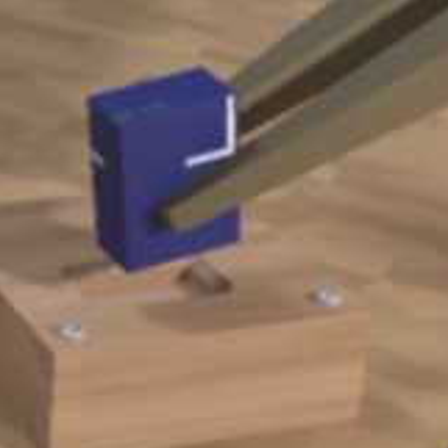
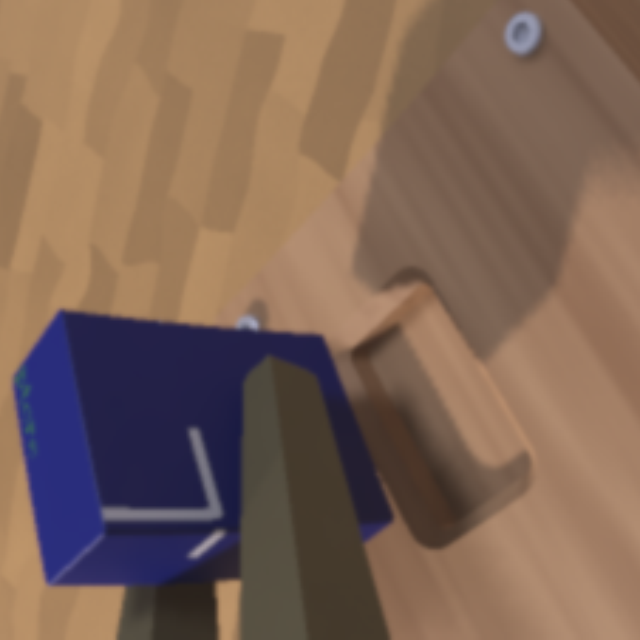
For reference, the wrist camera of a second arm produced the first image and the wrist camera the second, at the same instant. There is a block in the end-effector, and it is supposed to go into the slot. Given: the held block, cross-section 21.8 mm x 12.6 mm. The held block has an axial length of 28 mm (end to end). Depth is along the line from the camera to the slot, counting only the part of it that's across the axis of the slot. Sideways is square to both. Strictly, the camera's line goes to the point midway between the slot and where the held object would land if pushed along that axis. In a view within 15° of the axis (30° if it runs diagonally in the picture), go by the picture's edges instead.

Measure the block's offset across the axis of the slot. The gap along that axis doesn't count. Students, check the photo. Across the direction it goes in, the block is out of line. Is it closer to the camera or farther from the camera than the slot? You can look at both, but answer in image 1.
Closer
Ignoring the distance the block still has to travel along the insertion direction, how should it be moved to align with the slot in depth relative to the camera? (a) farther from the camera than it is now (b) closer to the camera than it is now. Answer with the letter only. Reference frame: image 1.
a
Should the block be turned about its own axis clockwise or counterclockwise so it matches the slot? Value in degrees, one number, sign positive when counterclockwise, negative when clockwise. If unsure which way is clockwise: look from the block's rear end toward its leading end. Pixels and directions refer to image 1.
-1
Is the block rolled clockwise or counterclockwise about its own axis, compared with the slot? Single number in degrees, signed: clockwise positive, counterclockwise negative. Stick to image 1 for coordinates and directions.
-1
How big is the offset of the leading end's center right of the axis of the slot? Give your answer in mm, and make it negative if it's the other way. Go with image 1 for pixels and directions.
+3.1
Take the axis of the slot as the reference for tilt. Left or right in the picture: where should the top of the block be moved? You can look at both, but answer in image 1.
Right
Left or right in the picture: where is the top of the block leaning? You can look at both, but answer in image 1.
Left
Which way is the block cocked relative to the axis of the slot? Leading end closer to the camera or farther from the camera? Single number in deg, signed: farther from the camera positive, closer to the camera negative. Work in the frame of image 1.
+7
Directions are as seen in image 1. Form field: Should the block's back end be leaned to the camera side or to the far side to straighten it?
The back end should be leaned 7° to the far side.
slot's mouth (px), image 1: [146, 278]
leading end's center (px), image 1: [168, 242]
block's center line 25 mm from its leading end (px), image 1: [162, 112]
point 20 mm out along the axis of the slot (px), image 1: [155, 173]
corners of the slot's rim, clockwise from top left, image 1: [69, 269], [188, 255], [225, 287], [102, 303]
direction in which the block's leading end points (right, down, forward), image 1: [0.10, 0.86, 0.50]
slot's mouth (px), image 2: [422, 409]
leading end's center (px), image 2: [322, 453]
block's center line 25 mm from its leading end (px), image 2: [87, 449]
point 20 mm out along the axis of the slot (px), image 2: [273, 432]
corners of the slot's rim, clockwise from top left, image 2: [333, 354], [413, 279], [524, 469], [428, 536]
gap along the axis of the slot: 9.5 mm
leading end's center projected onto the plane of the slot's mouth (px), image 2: [388, 441]
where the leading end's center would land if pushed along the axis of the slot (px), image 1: [163, 292]
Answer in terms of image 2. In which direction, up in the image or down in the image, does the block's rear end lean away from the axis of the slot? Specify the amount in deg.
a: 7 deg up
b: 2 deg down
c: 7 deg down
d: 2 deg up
a
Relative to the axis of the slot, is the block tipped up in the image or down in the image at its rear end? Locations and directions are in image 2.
up
